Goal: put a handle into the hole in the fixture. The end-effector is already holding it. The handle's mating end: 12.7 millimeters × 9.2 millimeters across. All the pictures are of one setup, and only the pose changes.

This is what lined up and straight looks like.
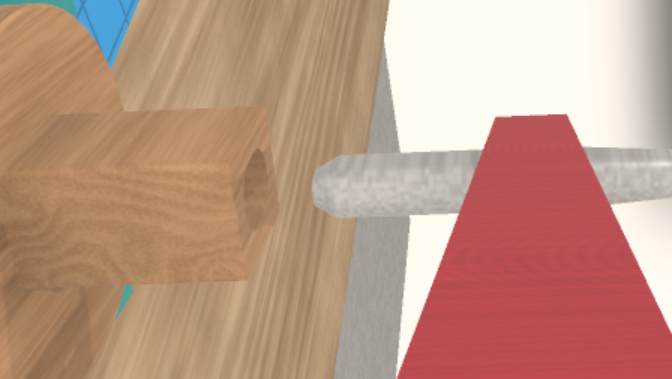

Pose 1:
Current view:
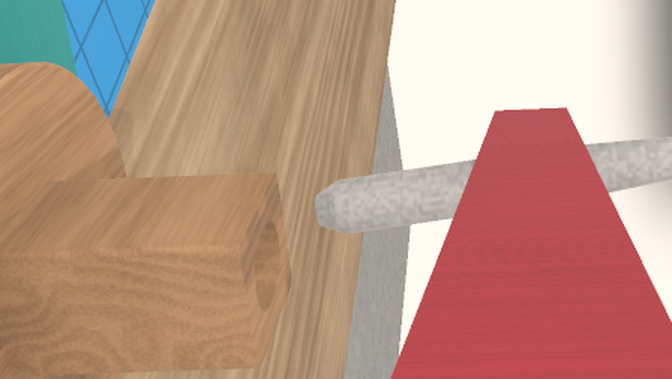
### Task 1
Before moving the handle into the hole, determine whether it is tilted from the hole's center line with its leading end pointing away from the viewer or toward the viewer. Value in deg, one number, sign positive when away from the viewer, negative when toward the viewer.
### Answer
4
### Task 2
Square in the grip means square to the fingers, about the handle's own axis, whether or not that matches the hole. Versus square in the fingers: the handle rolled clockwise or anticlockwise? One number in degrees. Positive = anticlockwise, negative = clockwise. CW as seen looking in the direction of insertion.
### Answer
-30
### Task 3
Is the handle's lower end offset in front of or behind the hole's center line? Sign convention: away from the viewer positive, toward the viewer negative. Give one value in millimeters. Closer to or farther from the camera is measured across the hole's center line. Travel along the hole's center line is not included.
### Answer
14
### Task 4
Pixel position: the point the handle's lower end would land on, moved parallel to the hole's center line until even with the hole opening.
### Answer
(288, 211)
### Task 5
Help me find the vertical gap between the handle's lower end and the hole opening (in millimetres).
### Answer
6

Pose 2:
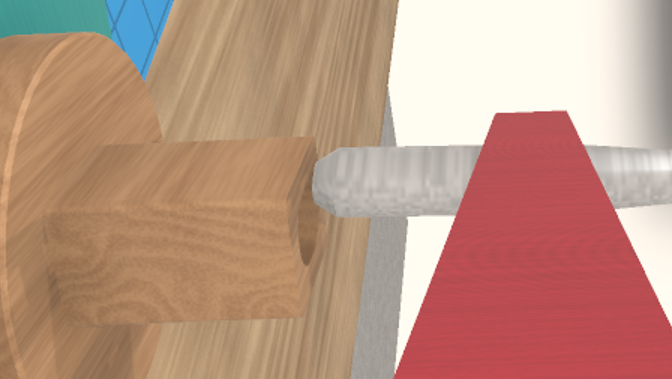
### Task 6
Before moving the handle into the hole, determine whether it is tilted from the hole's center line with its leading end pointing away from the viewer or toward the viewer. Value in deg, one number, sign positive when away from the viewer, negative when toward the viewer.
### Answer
-1
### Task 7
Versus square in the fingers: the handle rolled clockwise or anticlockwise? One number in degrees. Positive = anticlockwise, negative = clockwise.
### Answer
23
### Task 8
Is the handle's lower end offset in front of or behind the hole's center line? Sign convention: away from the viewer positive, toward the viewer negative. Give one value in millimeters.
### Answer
3
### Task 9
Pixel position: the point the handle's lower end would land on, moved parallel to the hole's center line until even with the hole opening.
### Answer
(310, 182)
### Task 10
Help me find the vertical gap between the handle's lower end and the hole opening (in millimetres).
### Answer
1

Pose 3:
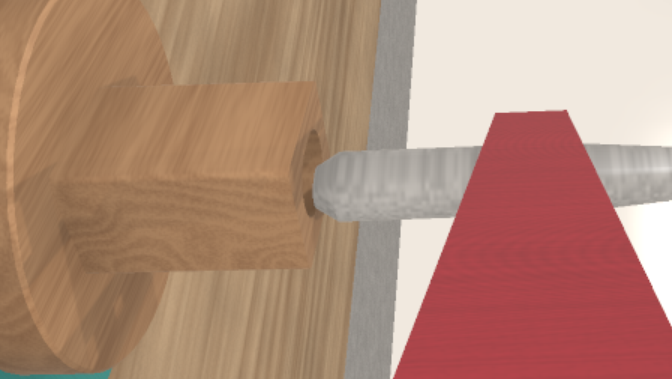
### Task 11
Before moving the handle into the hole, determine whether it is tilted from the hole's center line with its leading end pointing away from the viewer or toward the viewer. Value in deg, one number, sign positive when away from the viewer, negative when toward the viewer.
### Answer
-1
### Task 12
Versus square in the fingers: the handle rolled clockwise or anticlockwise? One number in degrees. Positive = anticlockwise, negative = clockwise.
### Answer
25
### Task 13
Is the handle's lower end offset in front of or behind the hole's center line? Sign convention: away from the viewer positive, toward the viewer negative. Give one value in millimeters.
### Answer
2
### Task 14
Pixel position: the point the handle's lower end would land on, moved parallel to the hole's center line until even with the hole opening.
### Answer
(315, 187)
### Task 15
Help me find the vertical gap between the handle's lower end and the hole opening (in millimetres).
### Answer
0

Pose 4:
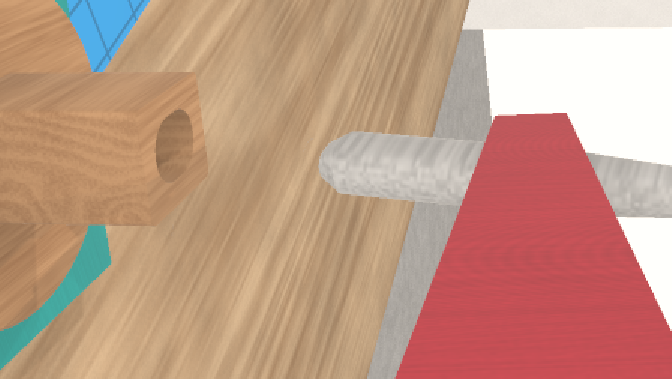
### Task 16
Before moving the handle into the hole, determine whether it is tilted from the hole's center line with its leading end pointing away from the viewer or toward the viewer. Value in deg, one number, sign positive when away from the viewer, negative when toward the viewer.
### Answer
9
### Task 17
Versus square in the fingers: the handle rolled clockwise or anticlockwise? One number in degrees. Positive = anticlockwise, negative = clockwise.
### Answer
9
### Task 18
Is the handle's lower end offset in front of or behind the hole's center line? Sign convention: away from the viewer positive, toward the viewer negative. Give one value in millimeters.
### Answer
0
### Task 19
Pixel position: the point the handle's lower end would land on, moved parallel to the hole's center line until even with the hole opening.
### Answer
(174, 158)
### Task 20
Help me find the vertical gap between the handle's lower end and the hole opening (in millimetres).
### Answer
30

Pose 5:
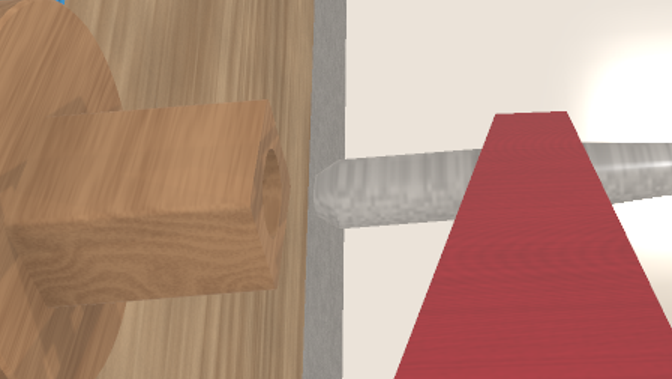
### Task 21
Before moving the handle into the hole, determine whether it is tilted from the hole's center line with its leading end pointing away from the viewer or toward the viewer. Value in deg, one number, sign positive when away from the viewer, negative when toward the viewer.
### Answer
0
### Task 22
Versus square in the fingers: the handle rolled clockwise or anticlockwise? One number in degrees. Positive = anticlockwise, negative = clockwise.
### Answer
20
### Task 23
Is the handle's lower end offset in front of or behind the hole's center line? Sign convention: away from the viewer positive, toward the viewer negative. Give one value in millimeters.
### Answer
1
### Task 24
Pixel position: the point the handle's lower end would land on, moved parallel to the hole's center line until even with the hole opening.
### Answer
(274, 199)
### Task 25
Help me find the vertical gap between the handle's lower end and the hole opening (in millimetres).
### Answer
7

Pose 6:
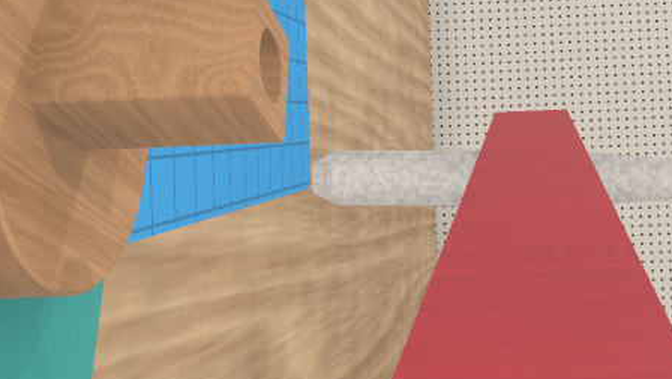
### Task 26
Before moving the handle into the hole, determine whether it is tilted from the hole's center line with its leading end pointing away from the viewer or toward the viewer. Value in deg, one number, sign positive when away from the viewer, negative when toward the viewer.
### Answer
2
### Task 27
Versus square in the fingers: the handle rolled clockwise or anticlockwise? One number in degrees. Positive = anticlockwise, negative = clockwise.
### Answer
-31
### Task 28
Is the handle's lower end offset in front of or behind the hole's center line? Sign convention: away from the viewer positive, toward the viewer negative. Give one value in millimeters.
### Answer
-11
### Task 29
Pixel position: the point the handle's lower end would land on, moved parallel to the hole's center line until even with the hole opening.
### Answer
(258, 180)
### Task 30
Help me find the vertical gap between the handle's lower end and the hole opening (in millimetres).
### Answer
10

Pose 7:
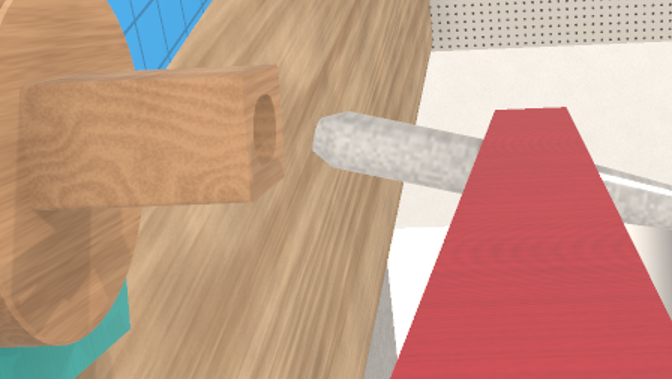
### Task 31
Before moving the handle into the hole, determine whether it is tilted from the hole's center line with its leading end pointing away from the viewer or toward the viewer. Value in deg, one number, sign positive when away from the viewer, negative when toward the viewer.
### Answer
-2
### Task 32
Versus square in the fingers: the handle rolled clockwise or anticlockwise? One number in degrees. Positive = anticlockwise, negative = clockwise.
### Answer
-14
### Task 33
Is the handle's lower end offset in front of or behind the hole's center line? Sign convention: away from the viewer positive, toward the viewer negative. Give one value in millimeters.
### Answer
-10
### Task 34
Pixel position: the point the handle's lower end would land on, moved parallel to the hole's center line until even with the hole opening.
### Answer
(251, 136)
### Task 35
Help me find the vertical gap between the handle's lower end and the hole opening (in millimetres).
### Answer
12
